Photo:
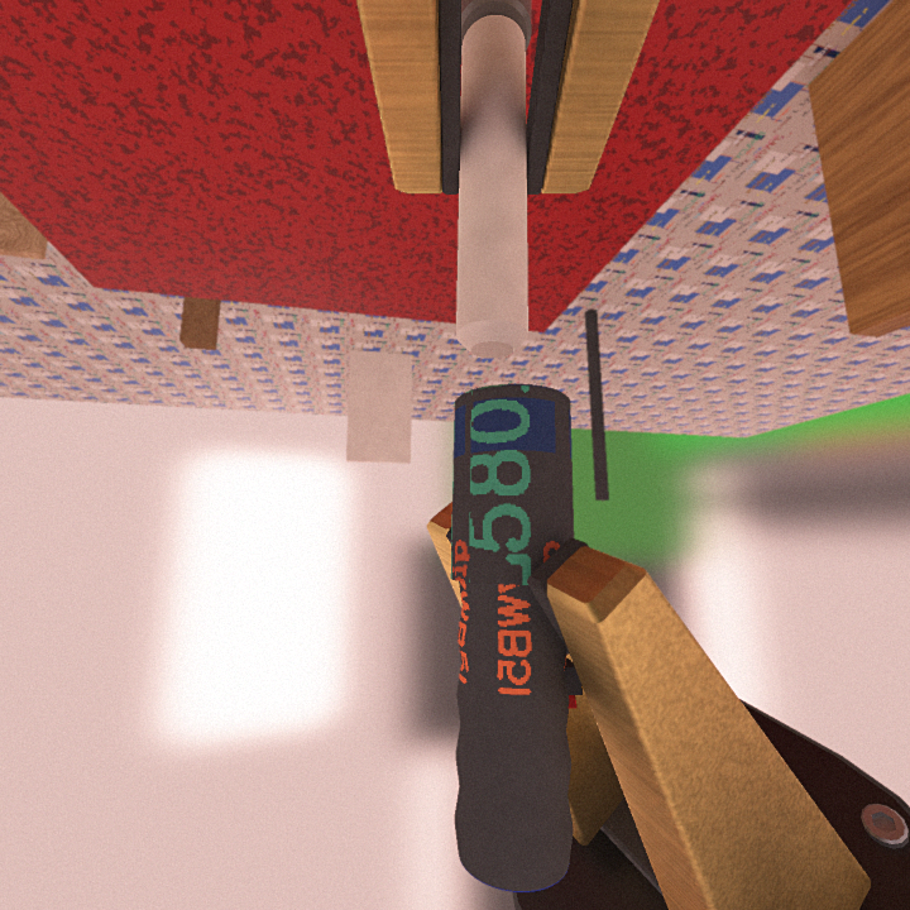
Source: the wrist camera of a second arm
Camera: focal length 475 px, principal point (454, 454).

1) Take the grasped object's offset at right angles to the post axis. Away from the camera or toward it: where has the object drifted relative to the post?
Toward it
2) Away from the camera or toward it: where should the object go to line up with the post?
Away from it
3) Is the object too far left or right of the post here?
right
